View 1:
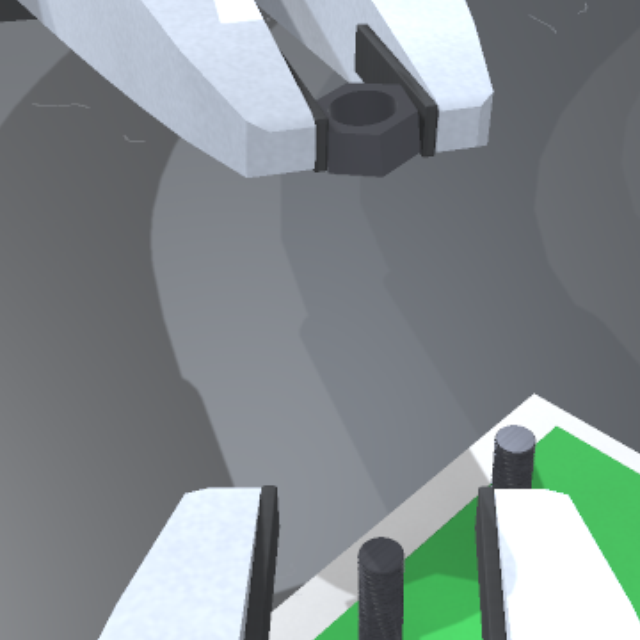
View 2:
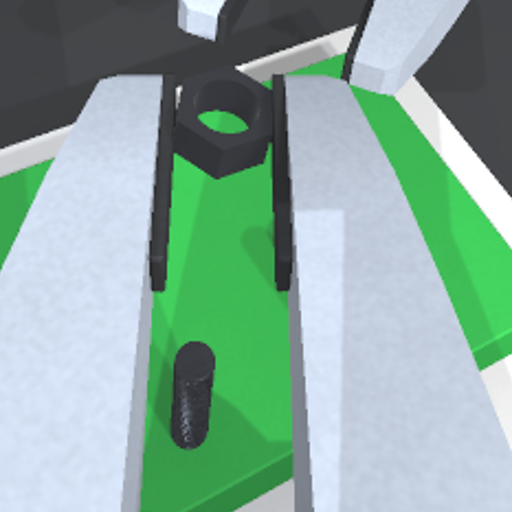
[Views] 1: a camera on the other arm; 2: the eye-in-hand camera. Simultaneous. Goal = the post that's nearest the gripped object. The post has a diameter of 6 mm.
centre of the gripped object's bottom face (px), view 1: (367, 151)
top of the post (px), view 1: (381, 553)
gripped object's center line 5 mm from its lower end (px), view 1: (363, 108)
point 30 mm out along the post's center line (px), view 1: (382, 372)
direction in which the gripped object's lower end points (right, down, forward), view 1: [0.05, 0.80, 0.60]
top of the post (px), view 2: (195, 360)
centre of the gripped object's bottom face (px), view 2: (219, 136)
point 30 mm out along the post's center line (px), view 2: (205, 242)
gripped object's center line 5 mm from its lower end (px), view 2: (226, 106)
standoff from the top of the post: 56.4 mm
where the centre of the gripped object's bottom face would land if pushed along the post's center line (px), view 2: (196, 388)
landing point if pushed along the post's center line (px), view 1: (368, 531)

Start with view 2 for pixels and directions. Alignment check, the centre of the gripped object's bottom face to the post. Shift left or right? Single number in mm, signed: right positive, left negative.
-0.5

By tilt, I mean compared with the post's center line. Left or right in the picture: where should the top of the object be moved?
Left

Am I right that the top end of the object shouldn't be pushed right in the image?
Yes

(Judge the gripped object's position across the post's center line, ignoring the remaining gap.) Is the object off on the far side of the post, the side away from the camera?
No

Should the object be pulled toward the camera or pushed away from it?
pushed

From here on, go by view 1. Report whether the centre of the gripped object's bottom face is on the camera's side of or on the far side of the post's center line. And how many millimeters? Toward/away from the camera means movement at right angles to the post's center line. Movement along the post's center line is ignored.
3.6 mm to the far side

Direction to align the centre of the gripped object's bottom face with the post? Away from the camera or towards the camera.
towards

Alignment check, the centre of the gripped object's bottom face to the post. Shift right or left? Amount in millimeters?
1.6 mm right
